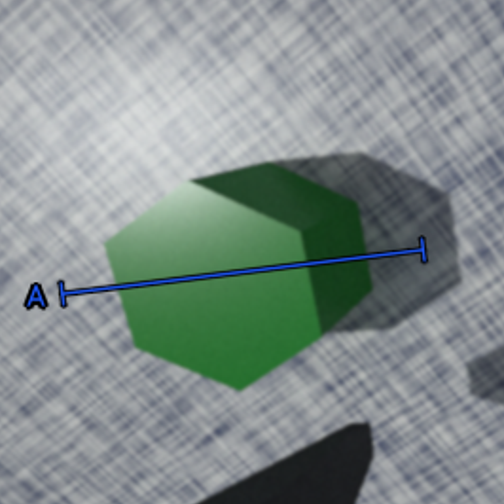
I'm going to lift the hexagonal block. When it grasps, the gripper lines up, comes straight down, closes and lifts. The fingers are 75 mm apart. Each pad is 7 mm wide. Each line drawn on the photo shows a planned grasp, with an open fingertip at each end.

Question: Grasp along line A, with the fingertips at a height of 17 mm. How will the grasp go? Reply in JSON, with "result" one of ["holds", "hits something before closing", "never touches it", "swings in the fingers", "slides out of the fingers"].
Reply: {"result": "holds"}
